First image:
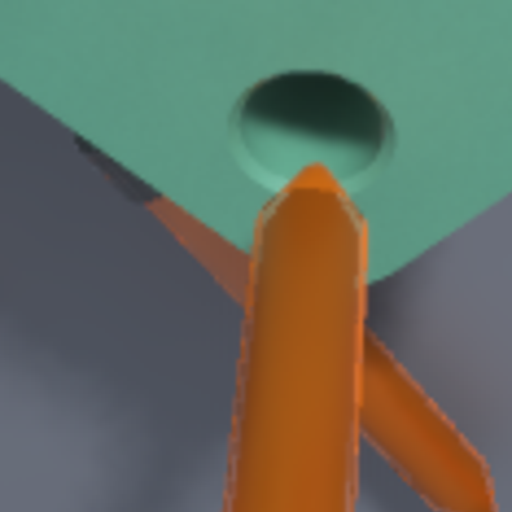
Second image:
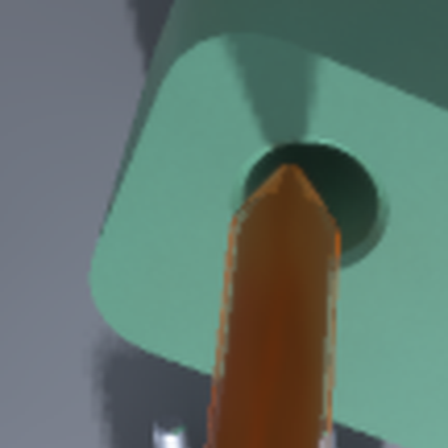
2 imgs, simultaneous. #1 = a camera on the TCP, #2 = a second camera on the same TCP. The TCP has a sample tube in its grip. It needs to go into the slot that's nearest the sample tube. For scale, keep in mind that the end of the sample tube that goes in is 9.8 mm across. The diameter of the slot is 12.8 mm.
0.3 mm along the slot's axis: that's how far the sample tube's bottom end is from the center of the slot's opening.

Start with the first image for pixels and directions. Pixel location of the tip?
(316, 174)
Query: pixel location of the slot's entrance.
(311, 137)
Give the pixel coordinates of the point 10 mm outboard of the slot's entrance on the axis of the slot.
(305, 216)
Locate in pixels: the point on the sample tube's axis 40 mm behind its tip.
(290, 489)
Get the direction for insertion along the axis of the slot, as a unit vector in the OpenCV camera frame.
[0.01, -0.80, 0.60]
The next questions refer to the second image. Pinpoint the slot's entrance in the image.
(309, 207)
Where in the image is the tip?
(289, 174)
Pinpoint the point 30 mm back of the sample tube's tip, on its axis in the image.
(271, 404)
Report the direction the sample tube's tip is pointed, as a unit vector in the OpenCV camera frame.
[0.00, -0.77, 0.63]
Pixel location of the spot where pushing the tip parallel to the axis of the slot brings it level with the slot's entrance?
(289, 173)
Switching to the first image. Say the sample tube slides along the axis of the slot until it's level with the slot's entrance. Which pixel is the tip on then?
(316, 172)
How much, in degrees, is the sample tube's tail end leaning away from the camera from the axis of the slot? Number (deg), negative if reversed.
-7
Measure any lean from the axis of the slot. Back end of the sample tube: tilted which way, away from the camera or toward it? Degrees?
Toward the camera, 7°
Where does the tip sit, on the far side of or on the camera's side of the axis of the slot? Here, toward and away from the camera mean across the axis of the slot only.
far side
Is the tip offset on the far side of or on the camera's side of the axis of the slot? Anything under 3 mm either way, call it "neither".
far side
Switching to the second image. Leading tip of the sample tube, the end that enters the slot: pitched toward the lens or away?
Toward the lens
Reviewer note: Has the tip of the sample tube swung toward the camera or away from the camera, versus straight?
The tip has swung 6° toward the camera.
